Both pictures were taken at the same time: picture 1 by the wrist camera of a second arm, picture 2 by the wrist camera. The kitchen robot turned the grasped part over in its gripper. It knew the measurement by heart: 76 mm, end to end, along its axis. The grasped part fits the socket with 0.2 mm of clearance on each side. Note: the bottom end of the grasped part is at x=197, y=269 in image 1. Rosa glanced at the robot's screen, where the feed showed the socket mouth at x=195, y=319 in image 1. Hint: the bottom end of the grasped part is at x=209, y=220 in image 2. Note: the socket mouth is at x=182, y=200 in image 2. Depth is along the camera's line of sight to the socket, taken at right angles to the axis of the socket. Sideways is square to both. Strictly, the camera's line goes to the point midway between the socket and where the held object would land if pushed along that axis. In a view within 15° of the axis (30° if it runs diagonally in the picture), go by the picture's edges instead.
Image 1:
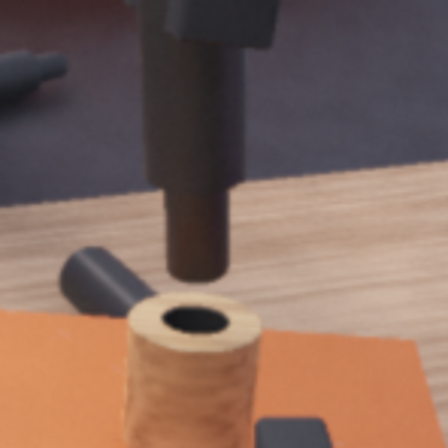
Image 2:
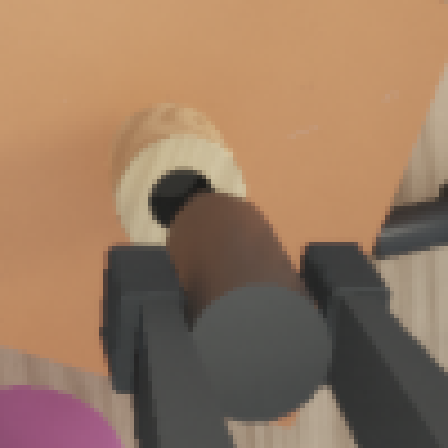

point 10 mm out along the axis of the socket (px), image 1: x=199, y=271
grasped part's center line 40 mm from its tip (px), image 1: x=194, y=71
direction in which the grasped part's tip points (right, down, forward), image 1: [0.05, 0.87, 0.50]
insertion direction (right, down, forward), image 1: [-0.05, 0.91, 0.41]
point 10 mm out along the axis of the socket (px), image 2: x=189, y=218
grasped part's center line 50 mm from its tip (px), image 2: x=238, y=297
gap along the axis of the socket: 8.6 mm
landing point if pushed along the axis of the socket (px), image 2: x=203, y=205
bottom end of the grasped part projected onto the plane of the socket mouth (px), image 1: x=194, y=310
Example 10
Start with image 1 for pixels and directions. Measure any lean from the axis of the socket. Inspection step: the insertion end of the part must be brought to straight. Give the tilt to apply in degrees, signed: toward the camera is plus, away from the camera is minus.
6°
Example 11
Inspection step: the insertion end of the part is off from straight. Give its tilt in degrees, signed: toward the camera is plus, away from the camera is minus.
-6°
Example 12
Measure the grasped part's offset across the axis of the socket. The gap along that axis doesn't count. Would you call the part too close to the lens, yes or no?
No
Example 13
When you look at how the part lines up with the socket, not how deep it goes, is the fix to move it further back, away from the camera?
No
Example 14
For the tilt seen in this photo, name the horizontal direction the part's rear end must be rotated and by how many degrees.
Right, 5°
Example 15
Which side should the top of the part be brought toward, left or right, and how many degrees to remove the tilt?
Right, 5°
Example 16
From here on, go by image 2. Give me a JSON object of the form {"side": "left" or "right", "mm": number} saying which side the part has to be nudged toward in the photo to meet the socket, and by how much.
{"side": "left", "mm": 3.3}
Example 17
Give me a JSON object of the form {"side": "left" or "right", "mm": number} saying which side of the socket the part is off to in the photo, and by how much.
{"side": "right", "mm": 3.3}
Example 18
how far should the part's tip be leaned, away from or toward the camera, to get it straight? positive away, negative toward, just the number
-8°
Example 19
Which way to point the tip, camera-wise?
Toward the camera.
